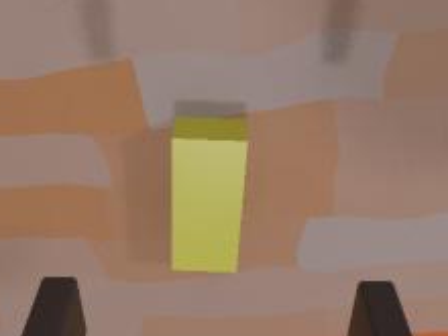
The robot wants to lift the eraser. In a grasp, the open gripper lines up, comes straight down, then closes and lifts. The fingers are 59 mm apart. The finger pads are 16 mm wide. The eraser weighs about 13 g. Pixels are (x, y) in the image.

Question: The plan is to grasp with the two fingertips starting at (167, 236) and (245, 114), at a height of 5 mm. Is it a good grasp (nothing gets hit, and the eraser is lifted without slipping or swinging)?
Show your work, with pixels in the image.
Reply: Way in: a finger hits the eraser at (172, 268).
Answer: No.
